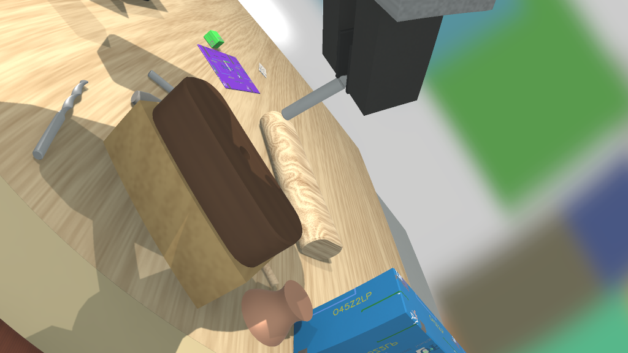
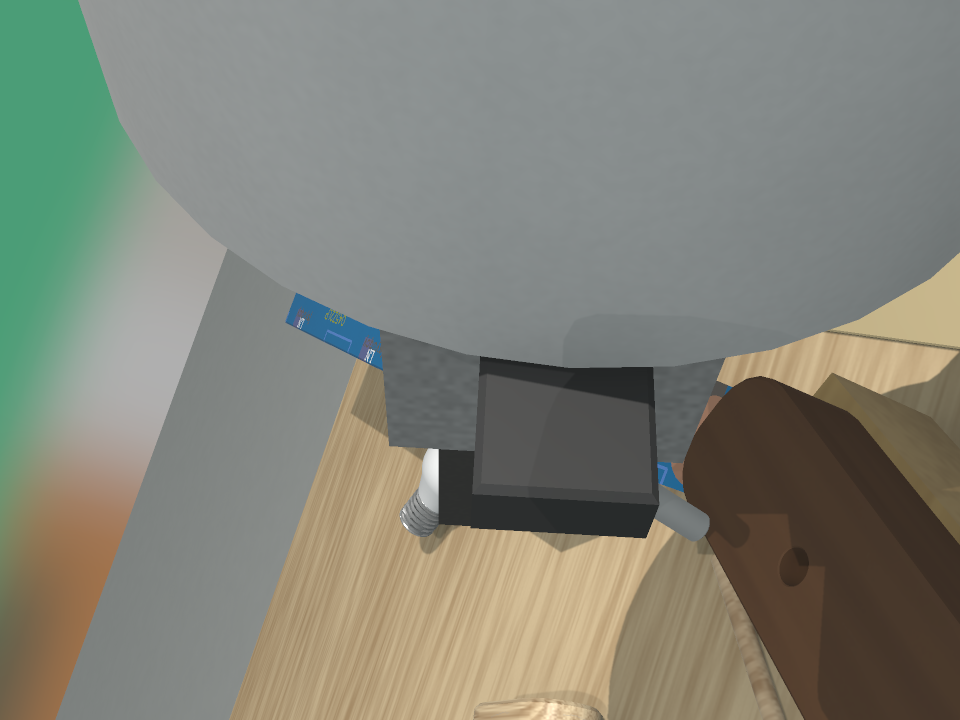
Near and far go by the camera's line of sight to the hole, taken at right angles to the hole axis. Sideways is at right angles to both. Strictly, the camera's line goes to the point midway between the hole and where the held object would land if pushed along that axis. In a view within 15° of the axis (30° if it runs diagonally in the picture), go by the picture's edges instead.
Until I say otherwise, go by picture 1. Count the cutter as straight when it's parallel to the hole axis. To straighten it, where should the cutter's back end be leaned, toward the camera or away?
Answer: It should be leaned away from the camera.

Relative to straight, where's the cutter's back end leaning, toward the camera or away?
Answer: It's leaning toward the camera.

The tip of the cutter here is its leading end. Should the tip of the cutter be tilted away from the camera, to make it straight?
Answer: No

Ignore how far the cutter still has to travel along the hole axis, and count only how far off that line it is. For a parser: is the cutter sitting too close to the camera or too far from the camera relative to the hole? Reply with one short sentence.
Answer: It is too close to the camera.

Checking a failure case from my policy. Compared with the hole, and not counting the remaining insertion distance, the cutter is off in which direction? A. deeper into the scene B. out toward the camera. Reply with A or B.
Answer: B

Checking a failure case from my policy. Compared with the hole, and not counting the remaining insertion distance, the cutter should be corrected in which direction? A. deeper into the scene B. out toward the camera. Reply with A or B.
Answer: A

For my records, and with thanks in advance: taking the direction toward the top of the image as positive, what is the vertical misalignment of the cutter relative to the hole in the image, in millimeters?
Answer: +2.3 mm

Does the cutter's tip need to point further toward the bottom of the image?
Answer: Yes

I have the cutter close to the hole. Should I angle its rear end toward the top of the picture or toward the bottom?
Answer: Top

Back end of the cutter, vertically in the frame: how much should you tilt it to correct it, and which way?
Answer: 6°, up
